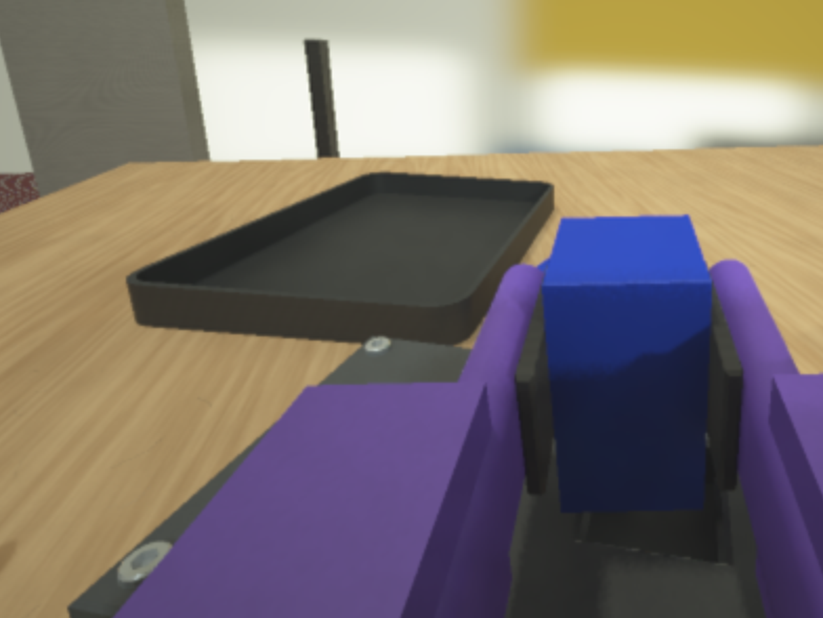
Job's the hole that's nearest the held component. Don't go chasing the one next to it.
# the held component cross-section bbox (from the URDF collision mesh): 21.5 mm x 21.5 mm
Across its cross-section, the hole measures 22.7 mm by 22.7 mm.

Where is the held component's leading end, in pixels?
[630, 452]
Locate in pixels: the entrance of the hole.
[655, 484]
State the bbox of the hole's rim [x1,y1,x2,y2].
[577, 428, 726, 559]
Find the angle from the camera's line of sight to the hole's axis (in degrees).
44.3
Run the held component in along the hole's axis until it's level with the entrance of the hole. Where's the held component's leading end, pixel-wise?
[629, 480]
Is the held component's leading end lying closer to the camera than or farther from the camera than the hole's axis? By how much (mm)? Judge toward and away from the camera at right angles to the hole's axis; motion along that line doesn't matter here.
0 mm
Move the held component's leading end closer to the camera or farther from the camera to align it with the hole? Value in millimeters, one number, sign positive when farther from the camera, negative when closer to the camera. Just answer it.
0
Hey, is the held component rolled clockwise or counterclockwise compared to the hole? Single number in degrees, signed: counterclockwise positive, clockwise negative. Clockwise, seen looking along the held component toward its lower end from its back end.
8.1
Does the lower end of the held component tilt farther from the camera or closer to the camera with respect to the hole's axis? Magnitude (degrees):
4.4 degrees farther
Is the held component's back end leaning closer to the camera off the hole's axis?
yes
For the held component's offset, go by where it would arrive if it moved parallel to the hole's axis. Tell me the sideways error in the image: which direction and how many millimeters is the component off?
Left, 5 mm
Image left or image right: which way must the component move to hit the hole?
Image right
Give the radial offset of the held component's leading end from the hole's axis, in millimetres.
5
